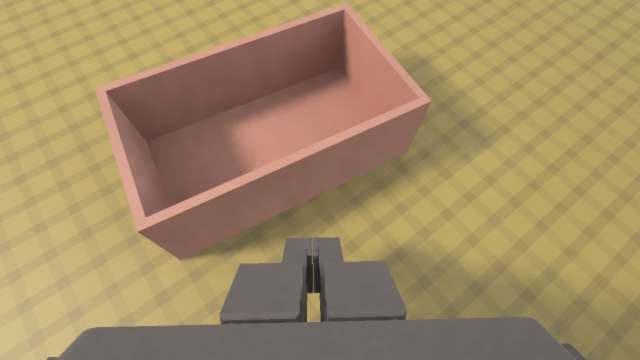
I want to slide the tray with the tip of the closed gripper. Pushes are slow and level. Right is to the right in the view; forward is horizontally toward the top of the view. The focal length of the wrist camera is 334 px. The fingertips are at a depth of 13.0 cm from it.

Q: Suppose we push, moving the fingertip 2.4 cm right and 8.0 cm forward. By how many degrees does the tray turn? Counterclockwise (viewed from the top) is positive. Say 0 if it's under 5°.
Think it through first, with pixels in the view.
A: The push goes from (312, 255) to (362, 96).
In the view, it goes mostly up.
The center of mass is at (270, 130). Projected to the push's height, it's at (266, 111).
The push's line passes right of the center of mass.
Pushing up, right of the center of mass, turns it counterclockwise.
Answer: 24

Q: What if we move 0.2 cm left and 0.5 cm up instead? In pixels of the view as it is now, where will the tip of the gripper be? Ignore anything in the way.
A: (306, 252)

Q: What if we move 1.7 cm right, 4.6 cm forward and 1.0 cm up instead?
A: (353, 142)
